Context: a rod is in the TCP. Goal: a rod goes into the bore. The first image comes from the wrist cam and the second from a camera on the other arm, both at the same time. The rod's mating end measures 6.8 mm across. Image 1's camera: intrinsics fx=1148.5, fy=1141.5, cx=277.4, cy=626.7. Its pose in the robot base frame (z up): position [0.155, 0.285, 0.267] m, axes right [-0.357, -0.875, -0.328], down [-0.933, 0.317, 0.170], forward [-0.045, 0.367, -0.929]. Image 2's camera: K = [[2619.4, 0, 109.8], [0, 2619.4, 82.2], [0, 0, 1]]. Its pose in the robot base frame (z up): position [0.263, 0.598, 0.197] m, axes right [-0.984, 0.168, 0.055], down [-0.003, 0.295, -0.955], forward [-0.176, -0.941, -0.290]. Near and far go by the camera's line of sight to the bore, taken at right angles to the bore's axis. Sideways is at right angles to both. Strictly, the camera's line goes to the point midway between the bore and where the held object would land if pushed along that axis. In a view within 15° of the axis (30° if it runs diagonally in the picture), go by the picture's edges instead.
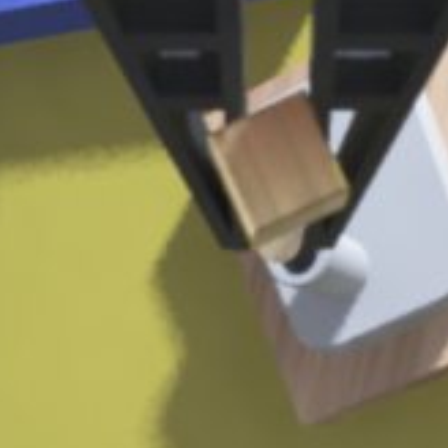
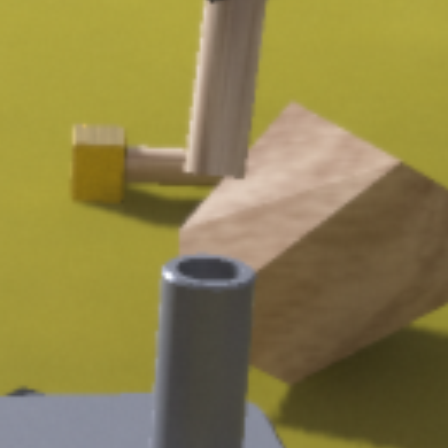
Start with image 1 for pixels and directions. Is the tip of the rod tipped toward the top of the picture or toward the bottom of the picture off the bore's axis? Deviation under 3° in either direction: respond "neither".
down
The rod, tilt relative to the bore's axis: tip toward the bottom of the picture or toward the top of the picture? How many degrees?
down, 8°
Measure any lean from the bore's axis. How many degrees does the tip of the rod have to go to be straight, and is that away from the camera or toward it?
18°, toward the camera
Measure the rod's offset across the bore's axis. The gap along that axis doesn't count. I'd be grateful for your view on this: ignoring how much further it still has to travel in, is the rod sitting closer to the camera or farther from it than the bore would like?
closer
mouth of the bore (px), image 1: (295, 251)
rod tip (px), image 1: (277, 238)
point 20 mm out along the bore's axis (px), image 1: (250, 231)
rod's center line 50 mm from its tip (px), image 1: (277, 163)
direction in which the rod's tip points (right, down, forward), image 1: [0.00, -0.18, 0.98]
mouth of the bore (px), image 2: (209, 269)
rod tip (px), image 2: (214, 175)
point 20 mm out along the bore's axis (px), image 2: (221, 99)
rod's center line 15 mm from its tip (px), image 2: (230, 42)
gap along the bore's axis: 0.011 m
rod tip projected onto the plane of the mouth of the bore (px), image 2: (208, 266)
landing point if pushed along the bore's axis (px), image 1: (301, 248)
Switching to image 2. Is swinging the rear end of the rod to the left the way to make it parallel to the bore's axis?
yes
